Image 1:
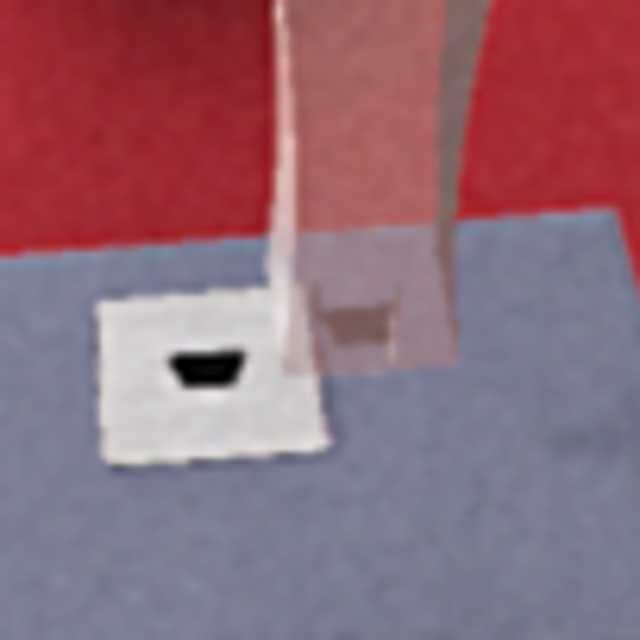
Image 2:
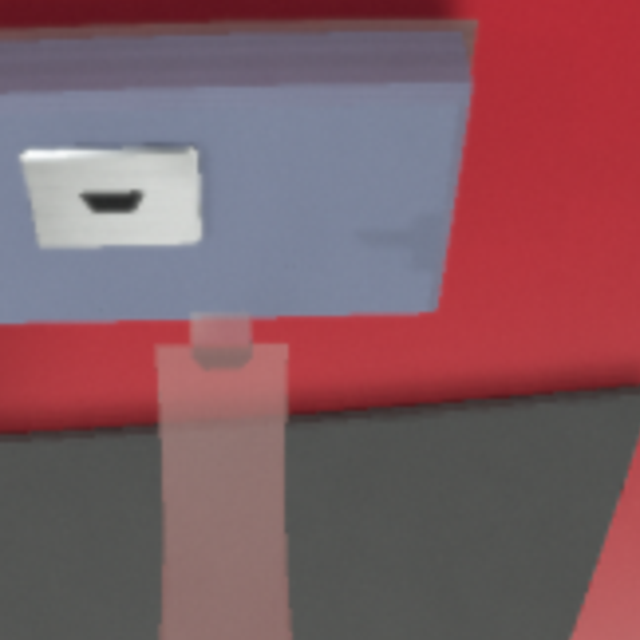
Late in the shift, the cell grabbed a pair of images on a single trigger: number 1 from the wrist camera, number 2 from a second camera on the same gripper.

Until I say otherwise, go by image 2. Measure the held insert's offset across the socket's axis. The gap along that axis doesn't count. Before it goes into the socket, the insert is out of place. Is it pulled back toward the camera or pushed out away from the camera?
Pushed out
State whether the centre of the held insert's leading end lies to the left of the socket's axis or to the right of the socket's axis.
Right
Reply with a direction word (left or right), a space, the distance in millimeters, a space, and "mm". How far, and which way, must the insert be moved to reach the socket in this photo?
left 10.1 mm
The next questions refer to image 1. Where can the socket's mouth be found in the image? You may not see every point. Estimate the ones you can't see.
(208, 369)
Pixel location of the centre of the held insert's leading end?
(358, 360)
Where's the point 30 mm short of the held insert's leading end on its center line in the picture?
(369, 102)
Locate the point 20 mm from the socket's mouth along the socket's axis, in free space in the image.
(203, 222)
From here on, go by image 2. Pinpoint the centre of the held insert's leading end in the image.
(221, 319)
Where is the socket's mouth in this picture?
(113, 202)
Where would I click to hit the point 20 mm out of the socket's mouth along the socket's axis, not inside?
(105, 376)
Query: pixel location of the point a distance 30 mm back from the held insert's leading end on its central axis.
(225, 614)
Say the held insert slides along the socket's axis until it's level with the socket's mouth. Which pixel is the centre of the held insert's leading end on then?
(219, 238)
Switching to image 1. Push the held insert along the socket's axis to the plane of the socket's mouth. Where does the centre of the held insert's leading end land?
(354, 429)
